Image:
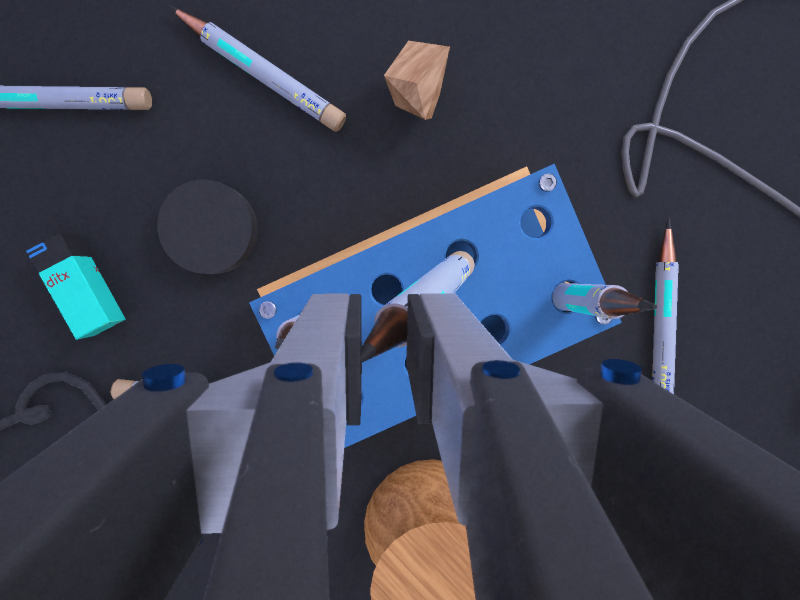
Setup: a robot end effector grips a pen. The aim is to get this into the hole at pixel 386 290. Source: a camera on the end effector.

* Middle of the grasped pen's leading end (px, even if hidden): (461, 264)
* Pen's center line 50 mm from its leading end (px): (428, 294)
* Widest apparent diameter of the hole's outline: 31 px
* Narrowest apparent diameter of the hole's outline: 31 px
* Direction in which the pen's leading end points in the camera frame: [0.31, -0.25, 0.92]
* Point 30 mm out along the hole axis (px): (386, 292)
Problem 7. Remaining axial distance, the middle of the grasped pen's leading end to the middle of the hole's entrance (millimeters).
Unclear when looking along the axis: roughly 0 to 16 mm. A side view would help.
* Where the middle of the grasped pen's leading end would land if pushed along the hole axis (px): (460, 264)
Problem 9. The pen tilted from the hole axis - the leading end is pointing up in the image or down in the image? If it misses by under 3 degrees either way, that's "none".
Up
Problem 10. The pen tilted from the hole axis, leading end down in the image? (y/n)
No
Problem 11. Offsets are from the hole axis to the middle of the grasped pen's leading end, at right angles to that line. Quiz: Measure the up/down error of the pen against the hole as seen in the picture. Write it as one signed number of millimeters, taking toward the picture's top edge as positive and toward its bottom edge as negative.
+9.7 mm
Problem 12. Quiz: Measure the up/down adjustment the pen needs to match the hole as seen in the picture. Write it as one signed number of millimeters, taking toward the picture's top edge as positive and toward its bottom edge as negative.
-9.7 mm
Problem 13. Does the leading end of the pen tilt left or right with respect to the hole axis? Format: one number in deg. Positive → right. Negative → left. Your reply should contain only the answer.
18.9
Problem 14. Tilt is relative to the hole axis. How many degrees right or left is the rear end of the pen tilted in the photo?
18.9° left.
